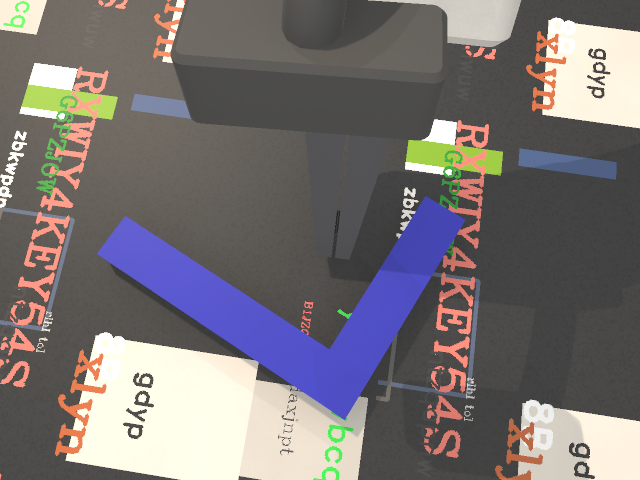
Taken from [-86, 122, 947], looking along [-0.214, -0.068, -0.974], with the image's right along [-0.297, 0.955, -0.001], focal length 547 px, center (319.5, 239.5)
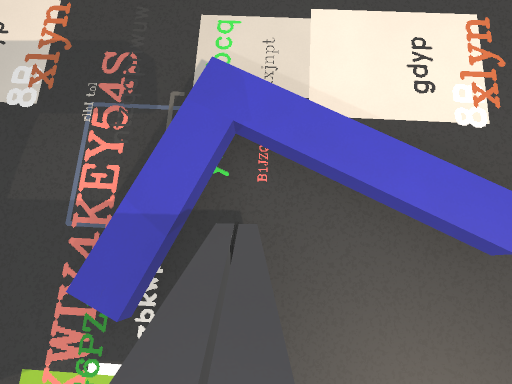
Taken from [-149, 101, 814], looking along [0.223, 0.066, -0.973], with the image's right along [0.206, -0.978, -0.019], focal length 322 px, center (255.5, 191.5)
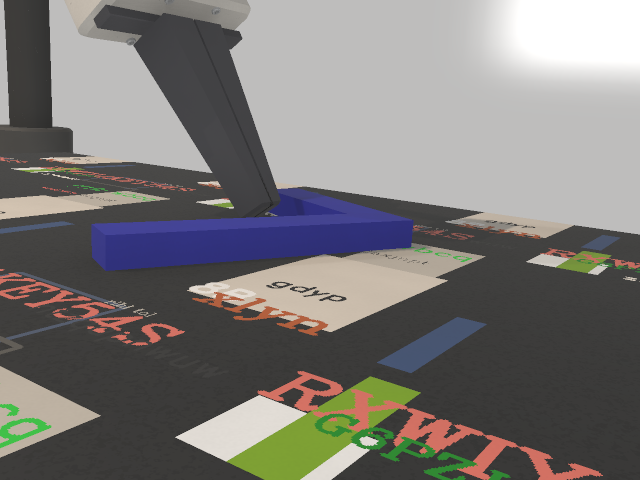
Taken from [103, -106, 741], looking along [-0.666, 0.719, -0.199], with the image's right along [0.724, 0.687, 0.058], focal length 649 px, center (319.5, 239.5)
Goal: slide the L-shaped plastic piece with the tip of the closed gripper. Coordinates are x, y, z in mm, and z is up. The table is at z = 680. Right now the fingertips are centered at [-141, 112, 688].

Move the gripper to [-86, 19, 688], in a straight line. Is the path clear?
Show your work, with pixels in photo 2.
Path of the gripper's tip: [237, 240] to [489, 154]
Height above the table: 8 mm to 8 mm
After 47 mm, a finger hits the L-shaped plastic piece at [372, 185].
Answer: No

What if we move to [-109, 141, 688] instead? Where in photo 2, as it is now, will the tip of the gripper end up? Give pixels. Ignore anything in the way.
[186, 150]
